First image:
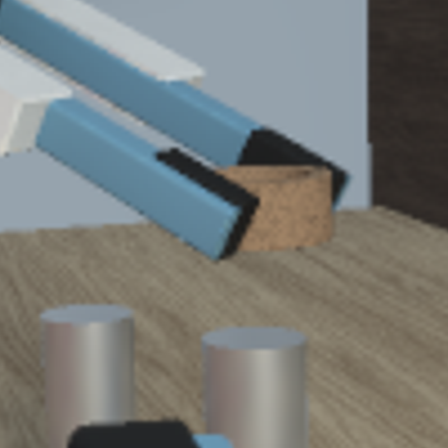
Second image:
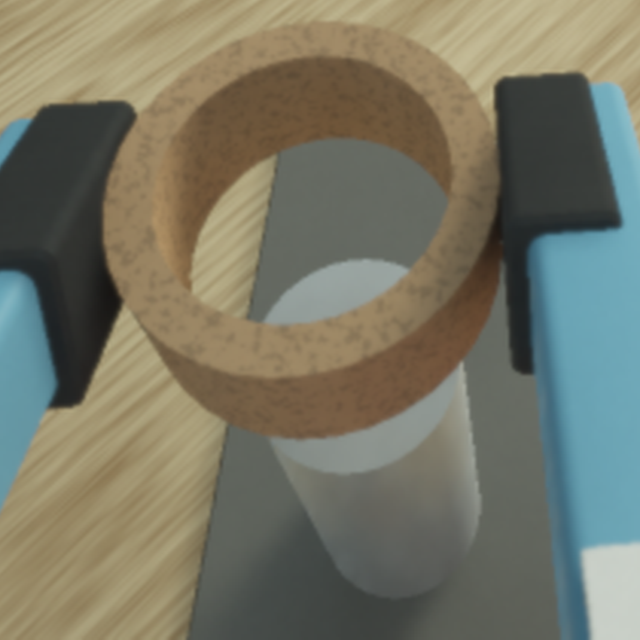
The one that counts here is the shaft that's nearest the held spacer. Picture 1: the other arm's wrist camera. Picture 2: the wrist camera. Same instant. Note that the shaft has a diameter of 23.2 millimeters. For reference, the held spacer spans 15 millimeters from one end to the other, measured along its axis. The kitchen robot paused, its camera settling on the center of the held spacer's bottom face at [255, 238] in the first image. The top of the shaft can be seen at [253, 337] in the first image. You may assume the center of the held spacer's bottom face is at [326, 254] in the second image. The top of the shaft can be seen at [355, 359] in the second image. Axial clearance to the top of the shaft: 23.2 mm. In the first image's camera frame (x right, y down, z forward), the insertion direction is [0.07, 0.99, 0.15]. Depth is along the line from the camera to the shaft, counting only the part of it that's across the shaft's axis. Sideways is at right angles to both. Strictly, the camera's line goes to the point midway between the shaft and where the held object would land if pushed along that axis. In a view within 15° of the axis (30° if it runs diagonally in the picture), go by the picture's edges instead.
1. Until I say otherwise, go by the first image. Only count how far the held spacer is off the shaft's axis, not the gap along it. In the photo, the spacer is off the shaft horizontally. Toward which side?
The right side
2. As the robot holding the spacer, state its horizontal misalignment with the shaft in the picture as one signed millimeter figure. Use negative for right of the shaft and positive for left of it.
-1 mm
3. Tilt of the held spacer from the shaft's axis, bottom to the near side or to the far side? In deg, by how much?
0°
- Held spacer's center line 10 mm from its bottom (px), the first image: [254, 194]
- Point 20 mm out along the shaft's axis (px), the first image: [251, 252]
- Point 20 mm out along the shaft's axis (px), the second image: [330, 280]
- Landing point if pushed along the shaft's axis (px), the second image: [355, 349]
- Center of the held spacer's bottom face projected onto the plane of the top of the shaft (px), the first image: [258, 338]
